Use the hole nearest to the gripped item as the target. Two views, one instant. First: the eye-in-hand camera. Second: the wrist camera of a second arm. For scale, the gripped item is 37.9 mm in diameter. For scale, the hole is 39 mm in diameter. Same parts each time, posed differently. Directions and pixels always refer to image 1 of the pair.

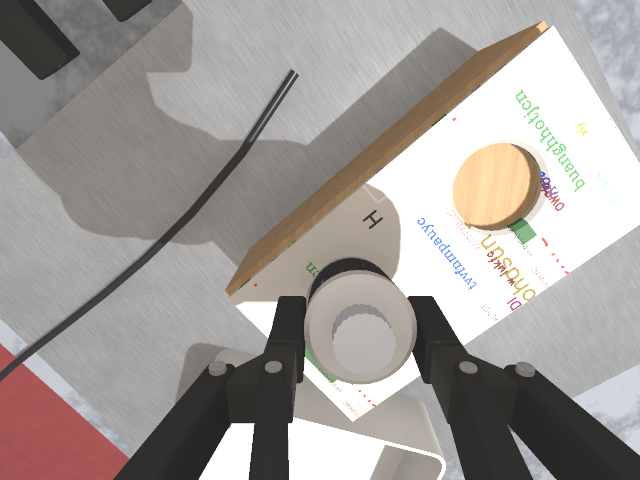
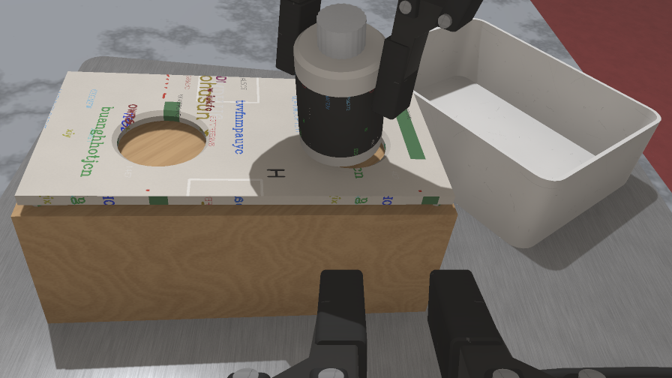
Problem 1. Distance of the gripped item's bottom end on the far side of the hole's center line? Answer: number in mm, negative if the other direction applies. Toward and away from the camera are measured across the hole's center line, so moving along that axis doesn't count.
-5.5
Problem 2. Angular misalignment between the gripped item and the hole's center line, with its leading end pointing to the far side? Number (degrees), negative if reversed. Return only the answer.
12
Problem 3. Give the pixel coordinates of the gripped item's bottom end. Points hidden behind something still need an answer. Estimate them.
(350, 296)
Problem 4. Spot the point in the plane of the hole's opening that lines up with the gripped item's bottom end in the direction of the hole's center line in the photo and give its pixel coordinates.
(350, 292)

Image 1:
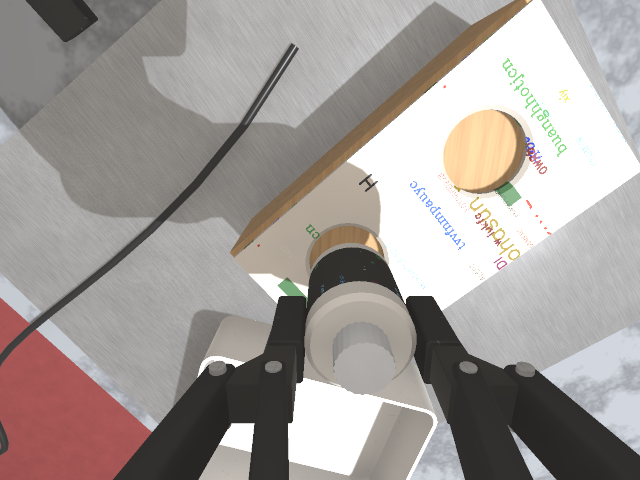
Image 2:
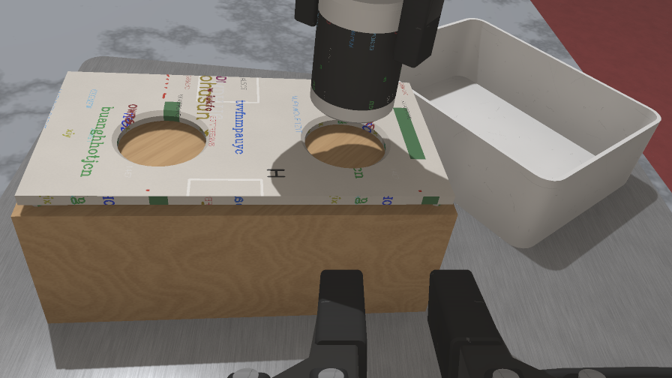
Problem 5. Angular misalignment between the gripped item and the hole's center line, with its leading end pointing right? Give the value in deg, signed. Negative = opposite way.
0
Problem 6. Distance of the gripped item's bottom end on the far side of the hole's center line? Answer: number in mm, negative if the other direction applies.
0.0
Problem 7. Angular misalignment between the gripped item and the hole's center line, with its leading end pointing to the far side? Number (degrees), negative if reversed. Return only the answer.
0
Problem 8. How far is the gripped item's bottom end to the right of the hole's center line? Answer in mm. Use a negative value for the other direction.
0.0
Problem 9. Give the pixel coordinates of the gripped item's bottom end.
(349, 280)
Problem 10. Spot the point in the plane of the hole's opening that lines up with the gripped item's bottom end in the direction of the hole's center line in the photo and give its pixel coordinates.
(347, 263)

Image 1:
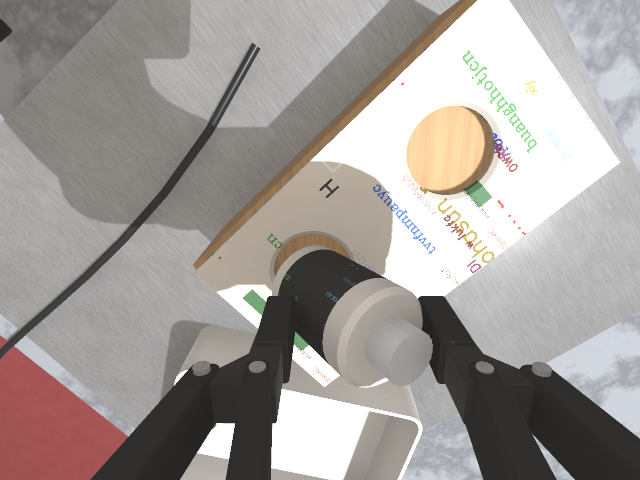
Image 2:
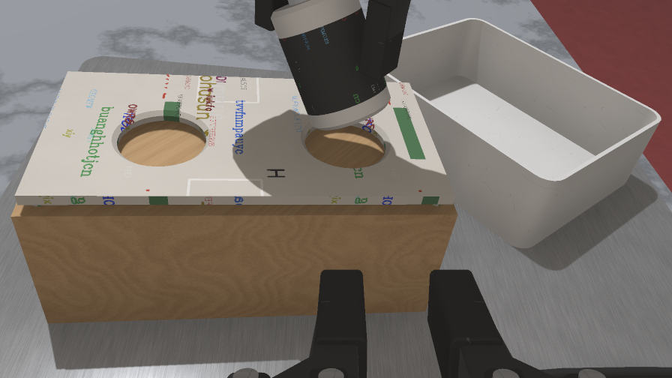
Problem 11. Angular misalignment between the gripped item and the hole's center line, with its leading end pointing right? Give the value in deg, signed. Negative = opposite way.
-32
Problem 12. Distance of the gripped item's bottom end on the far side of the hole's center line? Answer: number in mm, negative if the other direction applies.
-1.0
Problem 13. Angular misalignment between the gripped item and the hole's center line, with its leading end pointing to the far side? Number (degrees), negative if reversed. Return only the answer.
3
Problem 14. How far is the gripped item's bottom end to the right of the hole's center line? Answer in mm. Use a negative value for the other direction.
-2.1
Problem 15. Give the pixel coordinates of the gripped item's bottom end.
(308, 284)
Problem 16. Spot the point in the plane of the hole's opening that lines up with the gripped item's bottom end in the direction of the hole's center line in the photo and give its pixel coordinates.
(309, 270)
